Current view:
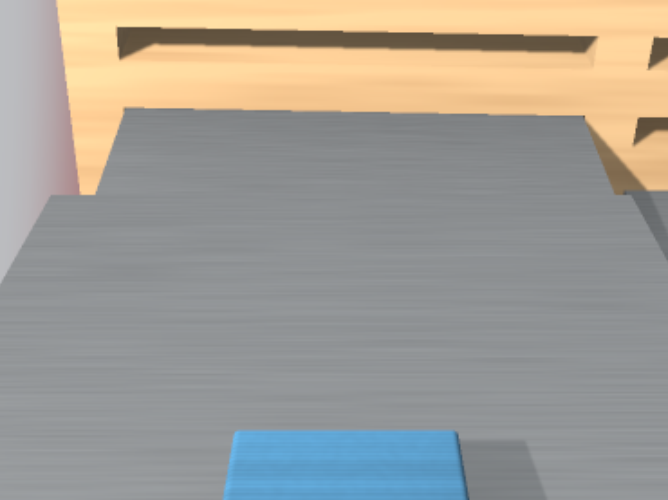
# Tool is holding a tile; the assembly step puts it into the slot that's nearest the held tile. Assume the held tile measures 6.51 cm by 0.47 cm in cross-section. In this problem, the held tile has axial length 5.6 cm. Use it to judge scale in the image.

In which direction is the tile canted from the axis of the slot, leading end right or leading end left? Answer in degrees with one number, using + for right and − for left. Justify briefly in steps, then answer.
Leading end at (341, 212)
30 mm back along its center line: (339, 385)
If it were straight, that would be at (342, 421)
The difference has a component of 1.8 px left
At about 11.57 px/mm, that's 1.8 / 11.57 = 0.2 mm
Its rear end leans asin(0.2 / 30) = 0° that way
Answer: 0

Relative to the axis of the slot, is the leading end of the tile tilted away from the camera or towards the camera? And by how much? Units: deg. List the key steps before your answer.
If it were straight, the tile would be seen about 37° from end-on
It's seen about 29° from end-on
Its rear end leans 37 - 29 = 8° towards the camera, so its leading end points away from the camera
Answer: Away, 8 degrees

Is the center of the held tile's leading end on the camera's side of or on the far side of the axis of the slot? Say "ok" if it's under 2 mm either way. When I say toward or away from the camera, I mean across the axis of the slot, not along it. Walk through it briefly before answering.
Leading end at (341, 212), slot at (357, 48)
Gap along the axis ≈ 30.3 mm
Pushed straight in, it lands at (340, 80)
Its miss has a component of 31.8 px away from the camera
Scale that way ≈ 6.35 px/mm
Offset = 31.8 / 6.35 = 5.0 mm
Answer: Far side

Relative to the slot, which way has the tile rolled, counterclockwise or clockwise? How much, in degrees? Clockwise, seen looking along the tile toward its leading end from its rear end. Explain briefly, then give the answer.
Across its leading end, its midline runs from (53, 212) to (628, 212)
Matched to the slot, that would run from (52, 206) to (627, 219)
So it's rolled about 1° counterclockwise
Answer: Counterclockwise, 1 degree
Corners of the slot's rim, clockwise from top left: (115, 26), (598, 36), (593, 69), (119, 60)
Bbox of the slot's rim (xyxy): [115, 26, 598, 69]
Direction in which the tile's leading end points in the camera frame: [0.00, -0.36, 0.93]
